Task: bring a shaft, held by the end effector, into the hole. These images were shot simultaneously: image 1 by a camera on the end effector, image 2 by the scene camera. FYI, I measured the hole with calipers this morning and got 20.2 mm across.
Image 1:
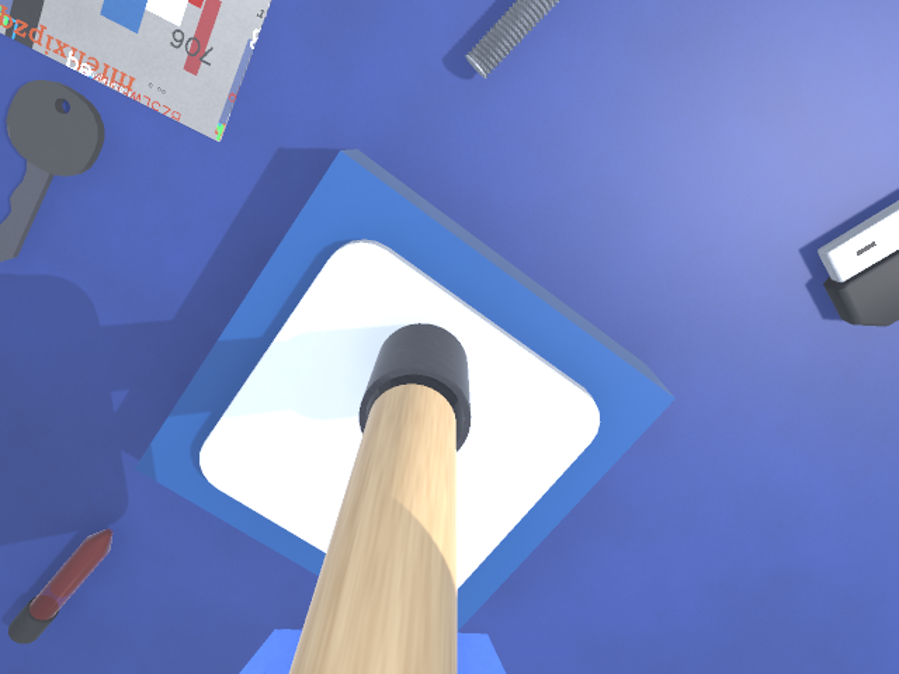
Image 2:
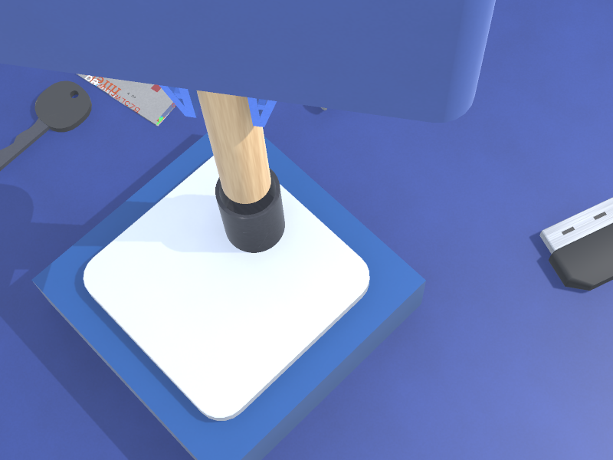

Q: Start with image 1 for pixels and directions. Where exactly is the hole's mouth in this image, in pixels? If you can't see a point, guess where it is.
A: (414, 420)
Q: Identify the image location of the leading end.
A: (412, 424)
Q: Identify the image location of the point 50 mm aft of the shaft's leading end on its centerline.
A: (383, 616)
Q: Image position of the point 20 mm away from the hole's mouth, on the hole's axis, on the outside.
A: (407, 471)
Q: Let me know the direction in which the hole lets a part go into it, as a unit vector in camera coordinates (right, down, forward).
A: [0.01, -0.31, 0.95]
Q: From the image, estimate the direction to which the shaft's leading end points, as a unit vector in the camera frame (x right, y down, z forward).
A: [0.01, -0.32, 0.95]
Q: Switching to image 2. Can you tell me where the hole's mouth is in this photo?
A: (247, 189)
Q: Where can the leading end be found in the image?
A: (246, 181)
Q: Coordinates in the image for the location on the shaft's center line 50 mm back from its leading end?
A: (230, 107)
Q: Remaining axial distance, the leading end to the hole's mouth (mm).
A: 4.0 mm
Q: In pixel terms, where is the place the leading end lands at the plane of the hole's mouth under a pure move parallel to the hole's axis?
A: (247, 186)
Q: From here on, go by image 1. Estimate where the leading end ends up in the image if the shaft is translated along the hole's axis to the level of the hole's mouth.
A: (413, 415)
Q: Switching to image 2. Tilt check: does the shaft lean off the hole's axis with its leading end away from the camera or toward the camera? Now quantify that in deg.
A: 0°
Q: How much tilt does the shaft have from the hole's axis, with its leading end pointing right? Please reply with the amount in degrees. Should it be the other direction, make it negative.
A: 0
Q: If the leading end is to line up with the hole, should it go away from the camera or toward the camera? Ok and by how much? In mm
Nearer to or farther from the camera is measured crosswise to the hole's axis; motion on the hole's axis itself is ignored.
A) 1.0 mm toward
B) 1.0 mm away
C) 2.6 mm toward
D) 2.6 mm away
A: A
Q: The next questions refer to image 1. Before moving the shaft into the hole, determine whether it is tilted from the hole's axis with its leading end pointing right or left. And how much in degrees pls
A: 0°
